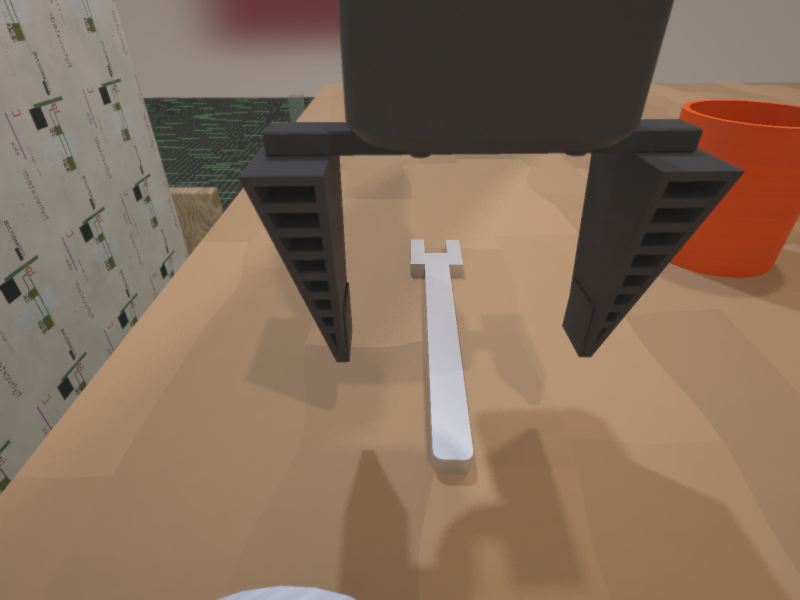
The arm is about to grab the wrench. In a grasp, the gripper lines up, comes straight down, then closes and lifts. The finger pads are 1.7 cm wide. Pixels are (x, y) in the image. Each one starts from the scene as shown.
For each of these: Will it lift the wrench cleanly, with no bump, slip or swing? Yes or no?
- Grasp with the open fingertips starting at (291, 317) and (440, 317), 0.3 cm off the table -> No
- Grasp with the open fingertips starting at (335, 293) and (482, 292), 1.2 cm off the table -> No
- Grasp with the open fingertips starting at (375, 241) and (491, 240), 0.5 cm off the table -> Yes
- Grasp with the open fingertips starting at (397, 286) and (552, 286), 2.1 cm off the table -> No
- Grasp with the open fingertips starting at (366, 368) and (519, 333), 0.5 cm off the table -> Yes
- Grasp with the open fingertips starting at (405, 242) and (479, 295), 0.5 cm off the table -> Yes
